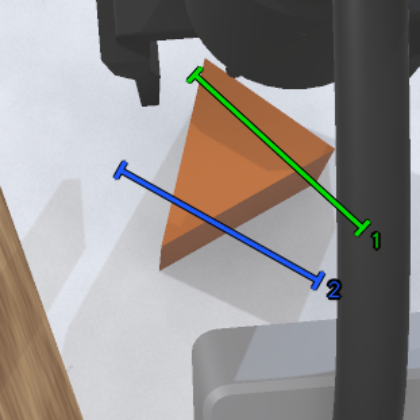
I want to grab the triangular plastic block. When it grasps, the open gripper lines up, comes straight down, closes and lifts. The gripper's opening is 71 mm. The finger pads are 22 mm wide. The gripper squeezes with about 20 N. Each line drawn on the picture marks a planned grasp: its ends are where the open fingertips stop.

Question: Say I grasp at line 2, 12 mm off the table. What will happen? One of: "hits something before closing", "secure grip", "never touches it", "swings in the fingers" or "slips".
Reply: secure grip
